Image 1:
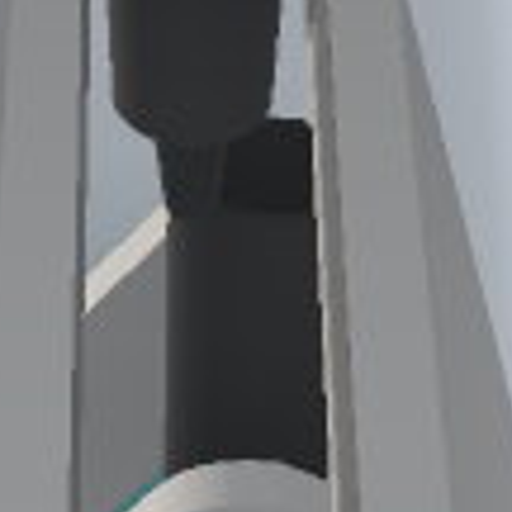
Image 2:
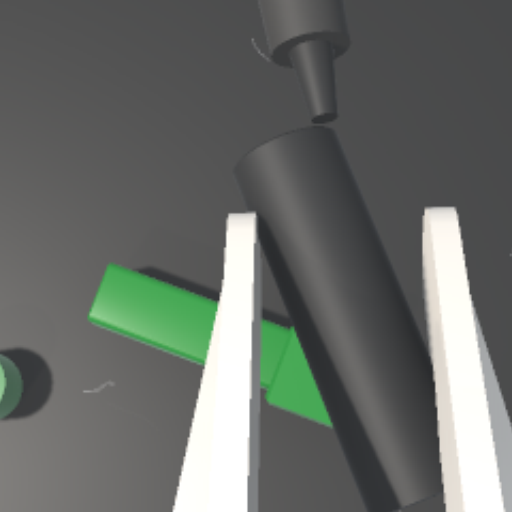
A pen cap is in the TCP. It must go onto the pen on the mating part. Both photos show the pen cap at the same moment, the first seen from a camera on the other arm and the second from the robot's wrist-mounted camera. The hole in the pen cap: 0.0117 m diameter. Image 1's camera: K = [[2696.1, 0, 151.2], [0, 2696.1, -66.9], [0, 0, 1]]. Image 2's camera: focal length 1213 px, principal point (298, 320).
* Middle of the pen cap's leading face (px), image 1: (275, 166)
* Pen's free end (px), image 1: (190, 203)
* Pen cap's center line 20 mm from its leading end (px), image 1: (266, 422)
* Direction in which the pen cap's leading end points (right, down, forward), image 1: [0.01, -0.90, -0.43]
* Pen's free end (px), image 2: (324, 118)
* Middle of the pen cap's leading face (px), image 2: (284, 152)
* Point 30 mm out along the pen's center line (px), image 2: (372, 361)
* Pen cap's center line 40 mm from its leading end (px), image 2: (406, 453)
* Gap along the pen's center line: 1.4 mm
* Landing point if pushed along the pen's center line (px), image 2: (282, 141)
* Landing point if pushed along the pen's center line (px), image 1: (275, 150)

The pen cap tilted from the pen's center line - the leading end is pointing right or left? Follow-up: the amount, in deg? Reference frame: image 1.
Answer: 0°

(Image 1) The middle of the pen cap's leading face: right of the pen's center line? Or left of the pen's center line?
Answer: Right

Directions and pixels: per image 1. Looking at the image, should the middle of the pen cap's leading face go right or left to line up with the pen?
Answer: Left

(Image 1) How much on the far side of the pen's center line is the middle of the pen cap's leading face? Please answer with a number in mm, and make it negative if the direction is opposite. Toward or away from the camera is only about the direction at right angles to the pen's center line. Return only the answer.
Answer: 5.4

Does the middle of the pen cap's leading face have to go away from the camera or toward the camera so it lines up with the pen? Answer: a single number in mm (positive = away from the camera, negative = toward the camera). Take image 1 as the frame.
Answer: -5.4

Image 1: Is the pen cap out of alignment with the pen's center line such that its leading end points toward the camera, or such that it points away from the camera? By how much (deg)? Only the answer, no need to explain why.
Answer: Away, 11°

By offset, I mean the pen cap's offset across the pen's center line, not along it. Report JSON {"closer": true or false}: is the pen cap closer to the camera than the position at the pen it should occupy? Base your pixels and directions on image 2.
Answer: {"closer": false}

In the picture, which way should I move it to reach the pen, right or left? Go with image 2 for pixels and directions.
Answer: right
